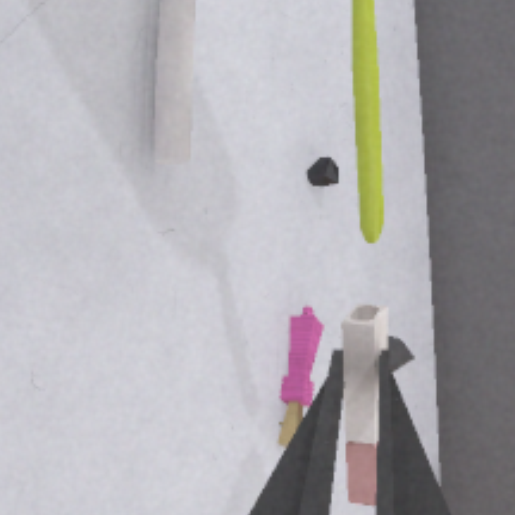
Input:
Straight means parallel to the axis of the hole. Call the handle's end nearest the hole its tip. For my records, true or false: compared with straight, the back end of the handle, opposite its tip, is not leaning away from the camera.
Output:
True

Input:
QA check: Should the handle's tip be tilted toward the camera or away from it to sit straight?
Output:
The tip should be tilted 5.6° toward the camera.

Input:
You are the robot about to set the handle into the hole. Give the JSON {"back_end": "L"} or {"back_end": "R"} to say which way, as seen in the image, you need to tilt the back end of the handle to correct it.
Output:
{"back_end": "R"}

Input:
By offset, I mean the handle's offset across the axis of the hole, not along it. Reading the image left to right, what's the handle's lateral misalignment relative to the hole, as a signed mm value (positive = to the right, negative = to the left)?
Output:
+2.3 mm

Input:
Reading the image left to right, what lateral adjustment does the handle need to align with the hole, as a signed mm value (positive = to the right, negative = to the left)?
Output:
-2.3 mm

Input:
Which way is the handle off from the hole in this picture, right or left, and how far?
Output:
Right, 2.3 mm

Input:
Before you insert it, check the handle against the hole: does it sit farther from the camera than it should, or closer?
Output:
Farther

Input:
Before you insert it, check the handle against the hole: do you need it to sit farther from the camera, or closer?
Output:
Closer

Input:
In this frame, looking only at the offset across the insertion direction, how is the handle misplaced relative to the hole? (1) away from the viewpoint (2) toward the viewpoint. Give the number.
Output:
1
